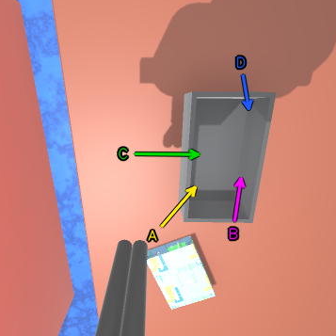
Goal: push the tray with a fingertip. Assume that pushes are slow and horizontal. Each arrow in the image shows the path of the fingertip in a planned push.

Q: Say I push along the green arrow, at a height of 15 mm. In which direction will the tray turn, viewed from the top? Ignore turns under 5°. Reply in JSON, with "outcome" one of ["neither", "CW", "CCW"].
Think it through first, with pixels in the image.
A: The push goes from (135, 153) to (198, 154).
In the image, it goes mostly right.
The center of mass is at (216, 156).
The push's line passes through the center of mass.
Pushing right, through the center of mass, slides it with almost no turn.
Answer: {"outcome": "neither"}
